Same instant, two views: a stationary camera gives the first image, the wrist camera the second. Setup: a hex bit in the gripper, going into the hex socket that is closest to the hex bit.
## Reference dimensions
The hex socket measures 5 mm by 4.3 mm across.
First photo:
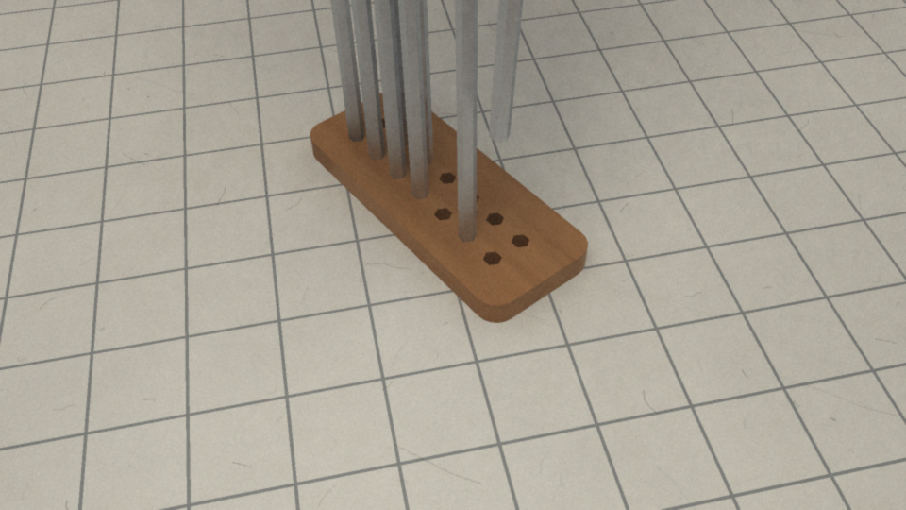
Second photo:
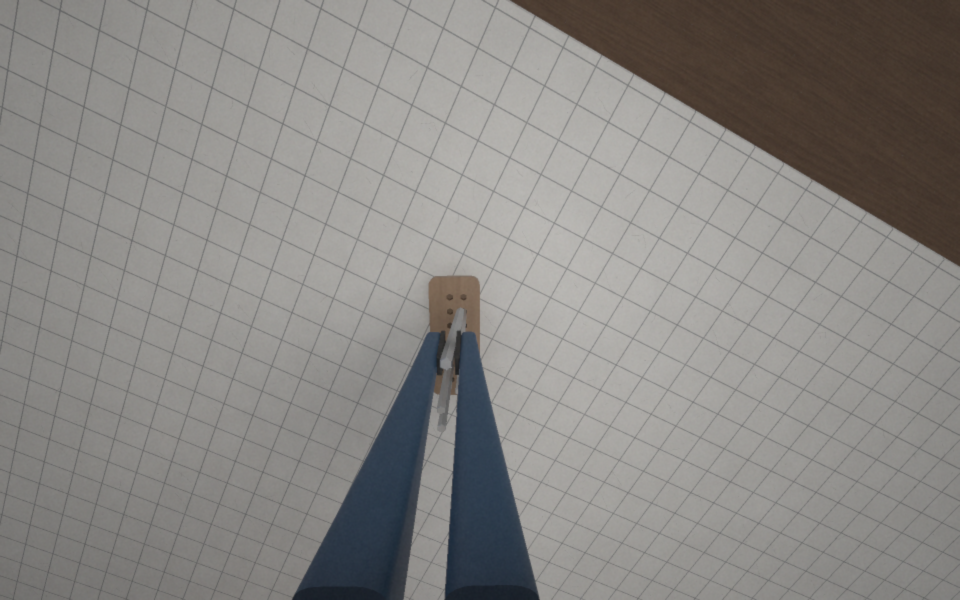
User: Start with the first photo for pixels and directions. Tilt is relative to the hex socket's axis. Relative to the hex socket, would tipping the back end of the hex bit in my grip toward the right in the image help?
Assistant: No

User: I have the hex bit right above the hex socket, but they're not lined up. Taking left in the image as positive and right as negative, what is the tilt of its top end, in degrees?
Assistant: -2°

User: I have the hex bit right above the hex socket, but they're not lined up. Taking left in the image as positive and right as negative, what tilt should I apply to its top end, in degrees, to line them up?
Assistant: 2°

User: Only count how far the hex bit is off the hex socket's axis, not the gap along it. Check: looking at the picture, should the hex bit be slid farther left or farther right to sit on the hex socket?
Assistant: Farther left
